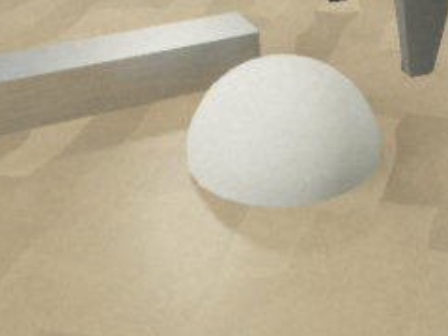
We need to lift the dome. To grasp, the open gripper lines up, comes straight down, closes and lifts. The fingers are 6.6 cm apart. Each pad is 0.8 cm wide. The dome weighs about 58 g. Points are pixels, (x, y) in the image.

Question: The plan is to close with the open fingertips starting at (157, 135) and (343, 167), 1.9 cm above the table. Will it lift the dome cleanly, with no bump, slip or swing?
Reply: No.
